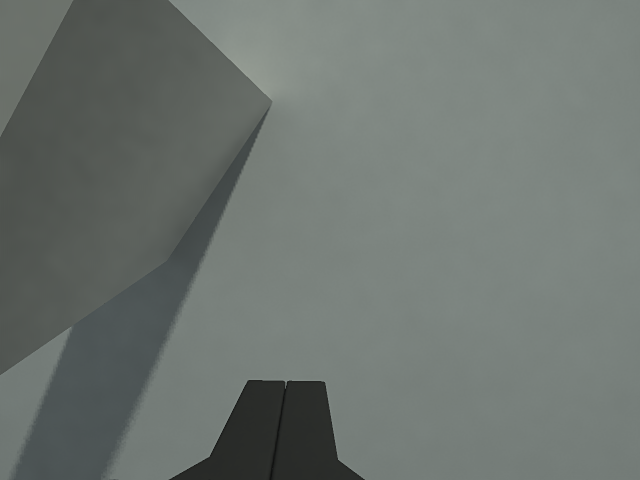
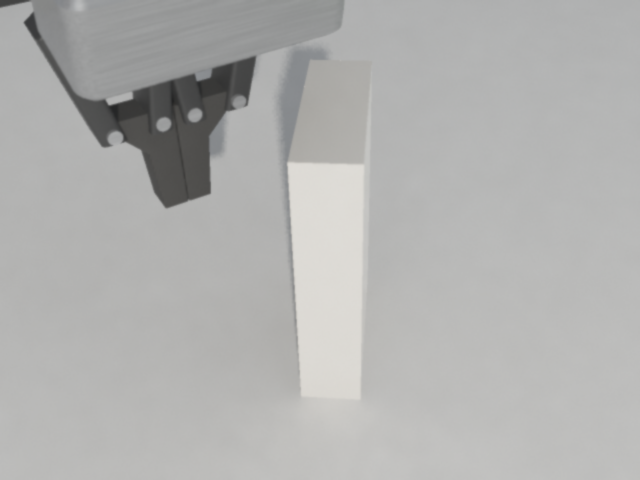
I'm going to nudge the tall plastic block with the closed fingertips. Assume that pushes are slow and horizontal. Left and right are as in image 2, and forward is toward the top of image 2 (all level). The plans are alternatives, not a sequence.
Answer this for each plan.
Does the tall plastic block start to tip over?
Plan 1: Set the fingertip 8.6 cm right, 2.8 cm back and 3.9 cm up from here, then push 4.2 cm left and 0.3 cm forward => Yes
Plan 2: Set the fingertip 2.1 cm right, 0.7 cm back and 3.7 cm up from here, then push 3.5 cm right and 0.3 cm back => Yes
